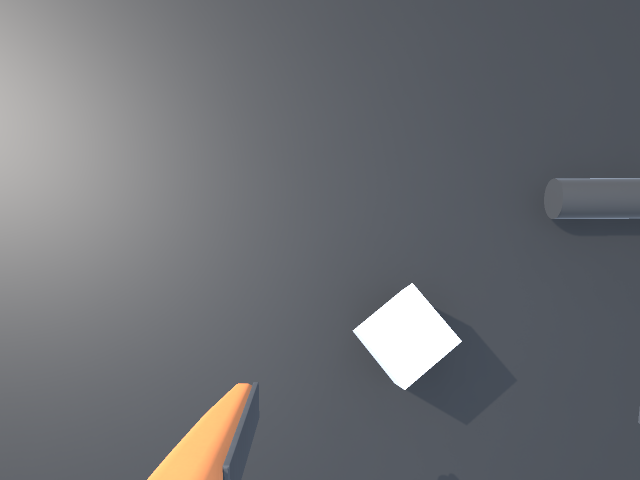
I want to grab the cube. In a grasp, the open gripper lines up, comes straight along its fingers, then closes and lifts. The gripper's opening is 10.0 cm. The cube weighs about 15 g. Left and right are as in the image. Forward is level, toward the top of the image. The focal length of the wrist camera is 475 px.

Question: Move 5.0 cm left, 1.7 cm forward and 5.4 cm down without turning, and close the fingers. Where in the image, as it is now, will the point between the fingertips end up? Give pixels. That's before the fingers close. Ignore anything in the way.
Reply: (279, 336)

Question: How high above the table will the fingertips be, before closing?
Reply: 0.6 cm

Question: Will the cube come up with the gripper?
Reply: No

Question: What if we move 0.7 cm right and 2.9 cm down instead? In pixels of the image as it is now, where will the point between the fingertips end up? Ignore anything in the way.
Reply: (447, 390)

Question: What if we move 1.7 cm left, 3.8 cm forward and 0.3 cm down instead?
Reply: (376, 260)

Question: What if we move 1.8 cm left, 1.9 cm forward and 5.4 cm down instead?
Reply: (365, 331)

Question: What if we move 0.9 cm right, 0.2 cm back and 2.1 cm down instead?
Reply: (459, 399)
